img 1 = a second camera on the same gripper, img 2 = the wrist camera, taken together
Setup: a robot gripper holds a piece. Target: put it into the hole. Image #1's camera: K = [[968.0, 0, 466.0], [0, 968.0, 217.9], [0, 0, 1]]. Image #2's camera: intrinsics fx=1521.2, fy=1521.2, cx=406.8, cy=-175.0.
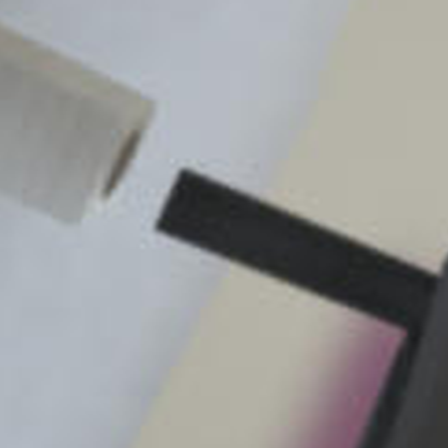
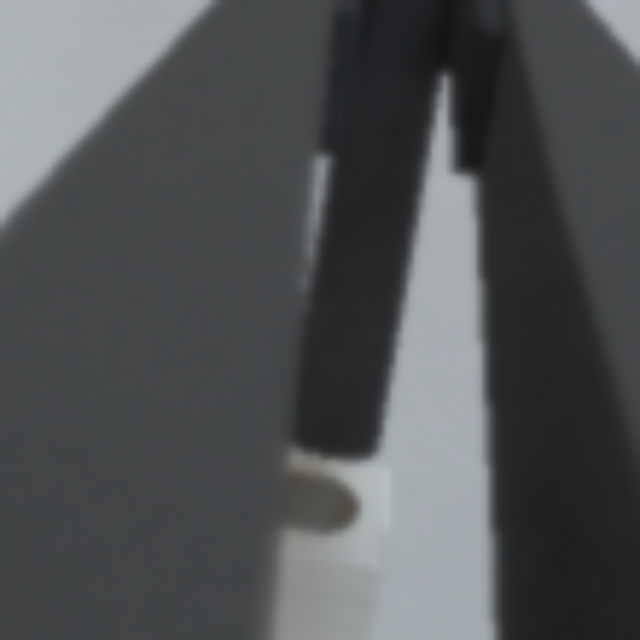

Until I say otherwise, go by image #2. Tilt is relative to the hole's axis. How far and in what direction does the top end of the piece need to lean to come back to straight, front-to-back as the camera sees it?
10° toward the camera
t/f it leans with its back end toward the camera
false
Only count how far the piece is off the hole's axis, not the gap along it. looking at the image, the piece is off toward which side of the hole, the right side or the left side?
the right side
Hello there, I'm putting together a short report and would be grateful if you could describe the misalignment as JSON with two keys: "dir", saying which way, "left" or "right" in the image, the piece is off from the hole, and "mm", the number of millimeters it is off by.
{"dir": "right", "mm": 2}
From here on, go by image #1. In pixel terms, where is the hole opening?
(121, 164)
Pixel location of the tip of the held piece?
(167, 198)
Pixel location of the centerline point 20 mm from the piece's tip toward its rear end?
(304, 254)
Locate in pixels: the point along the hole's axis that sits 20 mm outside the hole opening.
(258, 231)
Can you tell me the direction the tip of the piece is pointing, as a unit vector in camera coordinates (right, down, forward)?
[-0.87, -0.39, -0.30]
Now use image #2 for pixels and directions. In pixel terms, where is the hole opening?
(306, 501)
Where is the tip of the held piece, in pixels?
(331, 443)
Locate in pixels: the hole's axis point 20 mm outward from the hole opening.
(335, 330)
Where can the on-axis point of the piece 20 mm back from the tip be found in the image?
(363, 250)
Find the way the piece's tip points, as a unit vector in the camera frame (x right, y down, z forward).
[-0.16, 0.98, 0.11]
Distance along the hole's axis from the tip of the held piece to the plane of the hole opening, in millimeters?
7 mm
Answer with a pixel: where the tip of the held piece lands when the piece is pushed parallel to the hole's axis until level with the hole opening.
(321, 502)
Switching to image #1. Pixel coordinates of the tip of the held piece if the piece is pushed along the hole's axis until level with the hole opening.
(117, 174)
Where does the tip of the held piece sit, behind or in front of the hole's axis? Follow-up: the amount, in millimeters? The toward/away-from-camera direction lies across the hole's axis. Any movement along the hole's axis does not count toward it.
1 mm behind
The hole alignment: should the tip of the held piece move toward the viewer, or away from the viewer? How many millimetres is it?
1 mm toward
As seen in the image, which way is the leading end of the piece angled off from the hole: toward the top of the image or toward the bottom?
bottom
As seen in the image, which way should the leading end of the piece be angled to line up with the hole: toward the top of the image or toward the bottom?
top
